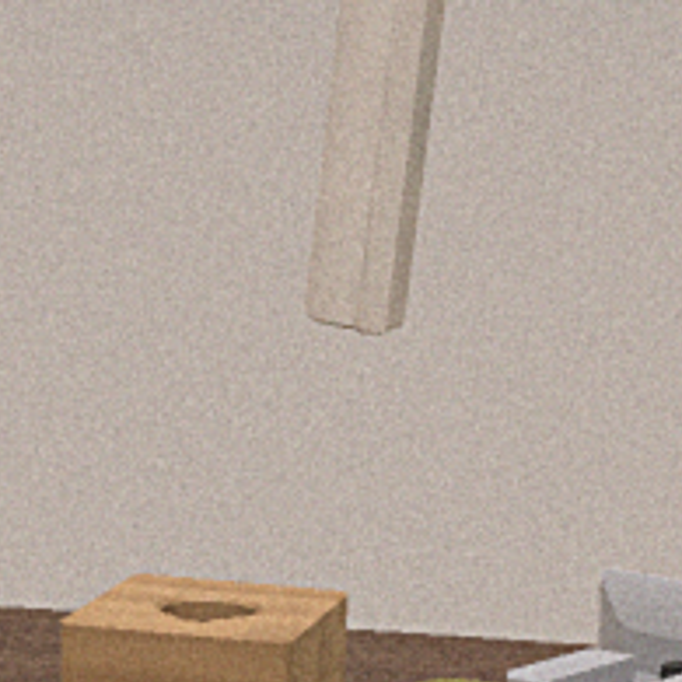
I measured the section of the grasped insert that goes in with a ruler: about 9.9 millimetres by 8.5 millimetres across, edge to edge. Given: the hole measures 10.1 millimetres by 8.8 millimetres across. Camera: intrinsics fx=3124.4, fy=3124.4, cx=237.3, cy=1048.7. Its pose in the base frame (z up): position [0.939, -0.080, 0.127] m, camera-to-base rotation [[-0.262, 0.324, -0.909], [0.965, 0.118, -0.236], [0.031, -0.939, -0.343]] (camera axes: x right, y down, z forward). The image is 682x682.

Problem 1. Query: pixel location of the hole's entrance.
[208, 606]
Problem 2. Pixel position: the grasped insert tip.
[353, 319]
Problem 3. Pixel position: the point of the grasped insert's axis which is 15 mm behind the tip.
[376, 138]
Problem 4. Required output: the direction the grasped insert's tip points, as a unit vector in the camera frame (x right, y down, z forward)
[-0.11, 0.90, 0.42]
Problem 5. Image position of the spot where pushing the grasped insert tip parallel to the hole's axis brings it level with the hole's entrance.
[341, 615]
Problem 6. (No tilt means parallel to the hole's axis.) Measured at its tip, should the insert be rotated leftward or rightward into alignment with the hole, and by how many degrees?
Rightward, 4°
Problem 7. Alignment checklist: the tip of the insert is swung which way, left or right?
left
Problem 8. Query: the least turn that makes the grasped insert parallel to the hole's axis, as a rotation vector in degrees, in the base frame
[6, -4, 0]
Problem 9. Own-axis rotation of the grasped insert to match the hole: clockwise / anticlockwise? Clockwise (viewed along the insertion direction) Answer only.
Clockwise
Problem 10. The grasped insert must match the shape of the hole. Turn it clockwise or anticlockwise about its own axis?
Clockwise
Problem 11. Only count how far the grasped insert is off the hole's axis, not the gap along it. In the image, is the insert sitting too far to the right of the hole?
Yes
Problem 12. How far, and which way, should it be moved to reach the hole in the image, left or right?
11.7 mm left
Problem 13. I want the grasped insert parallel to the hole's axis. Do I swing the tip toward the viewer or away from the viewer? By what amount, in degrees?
Toward, 5°
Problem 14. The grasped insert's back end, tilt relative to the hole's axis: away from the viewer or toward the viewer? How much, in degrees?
Toward, 5°
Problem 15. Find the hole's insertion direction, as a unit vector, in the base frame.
[0.00, 0.00, -1.00]
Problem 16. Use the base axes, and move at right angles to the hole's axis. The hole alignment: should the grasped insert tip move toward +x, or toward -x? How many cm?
+x, 0.11 cm
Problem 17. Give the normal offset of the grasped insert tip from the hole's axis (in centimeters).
1.18 cm
